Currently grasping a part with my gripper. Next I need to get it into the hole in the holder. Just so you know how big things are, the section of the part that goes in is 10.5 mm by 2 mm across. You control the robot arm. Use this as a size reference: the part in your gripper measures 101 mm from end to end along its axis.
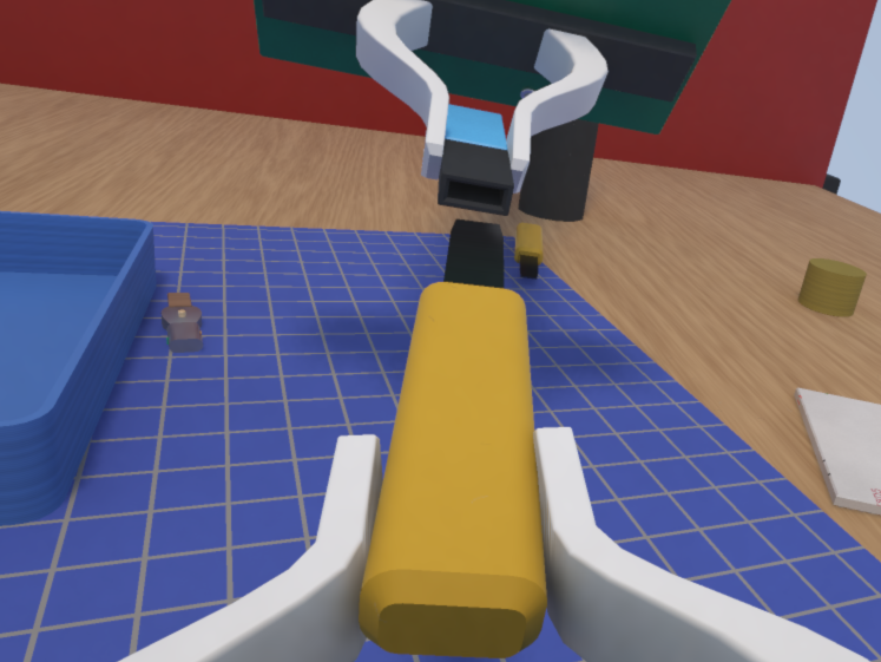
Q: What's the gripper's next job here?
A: Tilt the part's back end 3° right and 3° away from the camera, pivoting on its tip. Twist it 3° clockwise, as seen from its back end. Then slide it straight in.
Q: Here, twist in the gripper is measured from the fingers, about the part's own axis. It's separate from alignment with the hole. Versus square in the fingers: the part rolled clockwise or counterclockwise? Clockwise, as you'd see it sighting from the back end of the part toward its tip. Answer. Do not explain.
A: Clockwise
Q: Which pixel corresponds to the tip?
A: (477, 223)
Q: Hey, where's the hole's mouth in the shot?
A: (475, 195)
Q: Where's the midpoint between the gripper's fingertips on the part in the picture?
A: (457, 464)
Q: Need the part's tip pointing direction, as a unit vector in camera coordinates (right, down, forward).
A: [-0.07, -0.49, 0.87]
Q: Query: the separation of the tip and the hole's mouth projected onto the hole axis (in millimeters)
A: 16.1 mm
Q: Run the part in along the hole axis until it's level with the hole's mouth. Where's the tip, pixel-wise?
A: (475, 194)
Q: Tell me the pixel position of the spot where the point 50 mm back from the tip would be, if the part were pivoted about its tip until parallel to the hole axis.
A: (485, 357)
